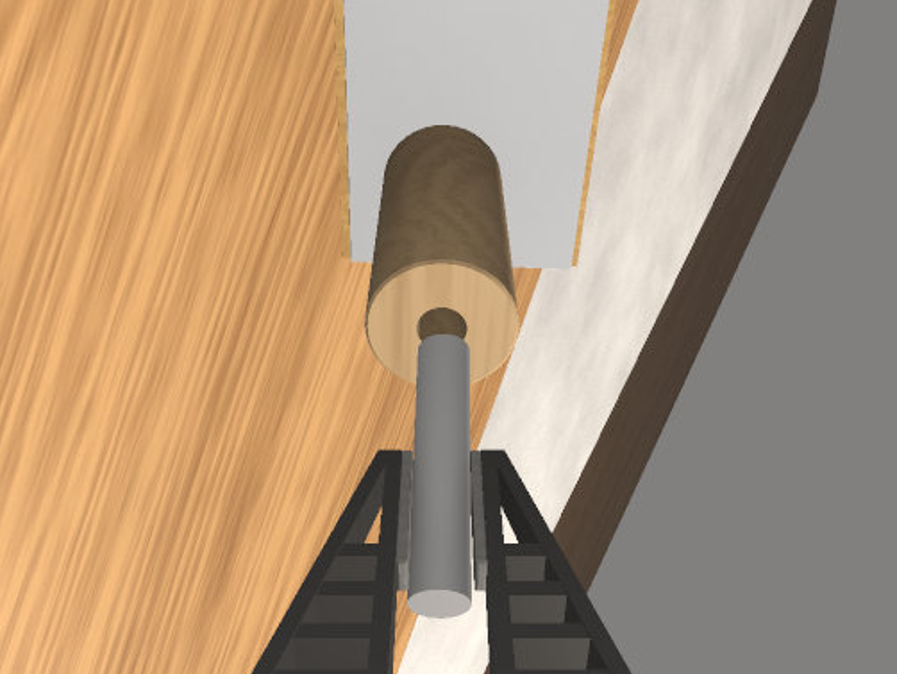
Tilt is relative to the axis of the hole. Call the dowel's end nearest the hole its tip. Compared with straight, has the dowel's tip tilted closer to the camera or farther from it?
Closer to the camera.
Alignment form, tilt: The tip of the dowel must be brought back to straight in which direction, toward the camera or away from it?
The tip must be brought back 14° away from the camera.
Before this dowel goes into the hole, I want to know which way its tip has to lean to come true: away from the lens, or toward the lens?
Away from the lens
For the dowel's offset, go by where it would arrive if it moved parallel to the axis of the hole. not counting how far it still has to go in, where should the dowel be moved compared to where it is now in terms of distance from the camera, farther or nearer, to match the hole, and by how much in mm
farther, 4 mm
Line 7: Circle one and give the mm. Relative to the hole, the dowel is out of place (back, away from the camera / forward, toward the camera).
Forward, toward the camera, 4 mm
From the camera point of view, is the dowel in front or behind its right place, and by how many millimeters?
In front, 4 mm
